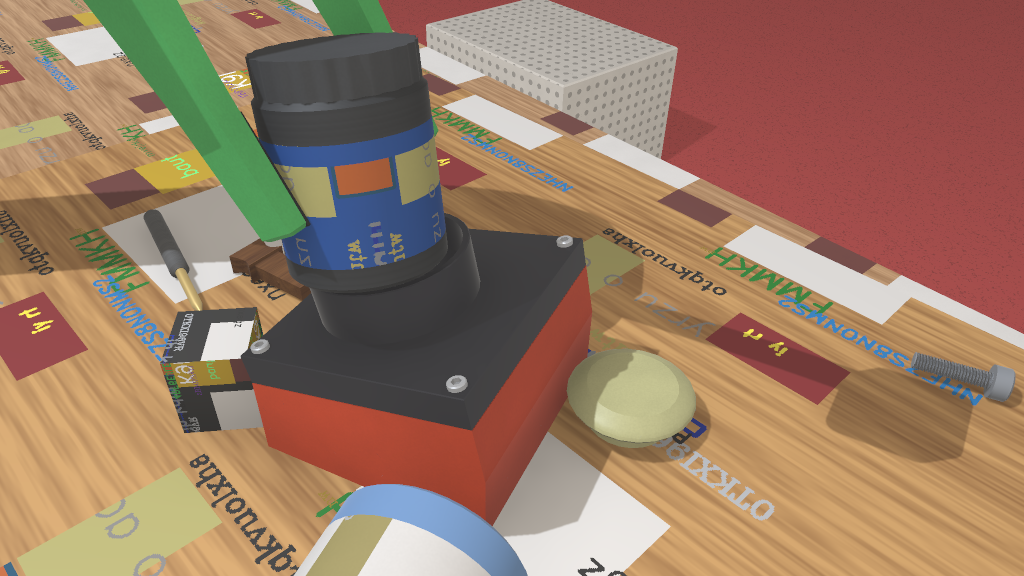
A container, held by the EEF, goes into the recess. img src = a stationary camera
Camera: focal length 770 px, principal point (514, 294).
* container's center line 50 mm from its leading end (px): (346, 122)
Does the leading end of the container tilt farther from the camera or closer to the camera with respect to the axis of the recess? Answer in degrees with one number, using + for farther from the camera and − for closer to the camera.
-4.8
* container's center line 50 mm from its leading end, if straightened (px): (329, 128)
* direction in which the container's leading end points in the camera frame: [0.08, 0.89, 0.44]
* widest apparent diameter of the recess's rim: 155 px
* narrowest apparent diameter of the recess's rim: 70 px
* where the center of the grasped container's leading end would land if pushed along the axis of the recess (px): (372, 269)
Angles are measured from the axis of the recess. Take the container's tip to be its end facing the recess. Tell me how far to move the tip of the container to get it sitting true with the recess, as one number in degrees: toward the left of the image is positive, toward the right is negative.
-6.5°
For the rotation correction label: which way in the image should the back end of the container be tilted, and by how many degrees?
Left, 6.5°
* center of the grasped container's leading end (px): (370, 260)
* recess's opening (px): (387, 249)
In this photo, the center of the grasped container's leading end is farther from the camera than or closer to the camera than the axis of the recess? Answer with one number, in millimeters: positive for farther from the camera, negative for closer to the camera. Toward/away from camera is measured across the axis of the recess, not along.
-12.4
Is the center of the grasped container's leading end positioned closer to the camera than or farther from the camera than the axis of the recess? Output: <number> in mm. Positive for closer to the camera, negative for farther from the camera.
12.4
